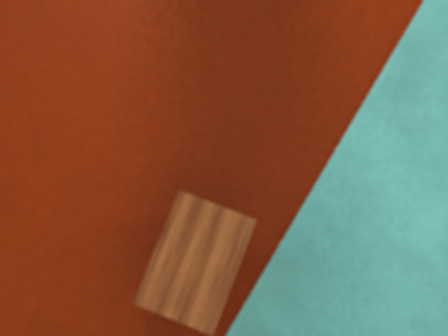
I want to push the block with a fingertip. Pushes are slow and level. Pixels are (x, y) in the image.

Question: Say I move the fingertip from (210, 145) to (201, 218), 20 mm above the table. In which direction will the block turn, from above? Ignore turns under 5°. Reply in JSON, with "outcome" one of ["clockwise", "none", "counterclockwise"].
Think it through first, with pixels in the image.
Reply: In the image, it goes mostly down.
The center of mass is at (196, 264).
The push's line passes through the center of mass.
Pushing down, through the center of mass, slides it with almost no turn.
Answer: {"outcome": "none"}
